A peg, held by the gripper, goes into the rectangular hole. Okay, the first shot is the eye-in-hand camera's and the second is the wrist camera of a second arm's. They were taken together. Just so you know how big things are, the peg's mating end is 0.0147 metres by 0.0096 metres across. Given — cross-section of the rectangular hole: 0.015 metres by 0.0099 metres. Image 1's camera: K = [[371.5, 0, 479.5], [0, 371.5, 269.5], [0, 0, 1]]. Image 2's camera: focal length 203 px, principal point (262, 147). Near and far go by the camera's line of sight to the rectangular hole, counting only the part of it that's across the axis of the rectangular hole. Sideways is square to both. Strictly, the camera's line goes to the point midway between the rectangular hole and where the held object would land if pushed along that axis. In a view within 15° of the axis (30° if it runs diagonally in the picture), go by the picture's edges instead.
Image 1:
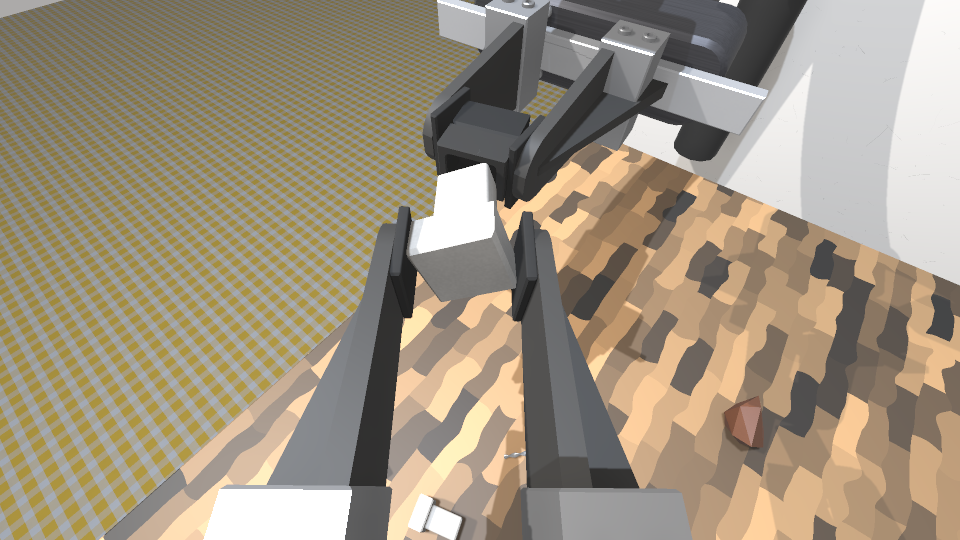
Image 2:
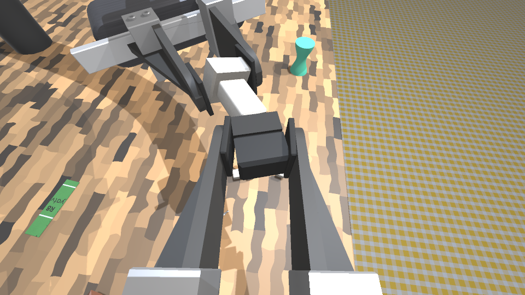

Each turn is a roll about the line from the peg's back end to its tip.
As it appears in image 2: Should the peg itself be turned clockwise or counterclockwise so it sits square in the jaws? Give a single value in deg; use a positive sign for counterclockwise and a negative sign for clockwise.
21
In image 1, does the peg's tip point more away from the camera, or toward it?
Away
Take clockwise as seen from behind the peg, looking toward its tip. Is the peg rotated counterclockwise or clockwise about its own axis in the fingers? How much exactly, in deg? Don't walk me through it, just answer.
21 degrees counterclockwise
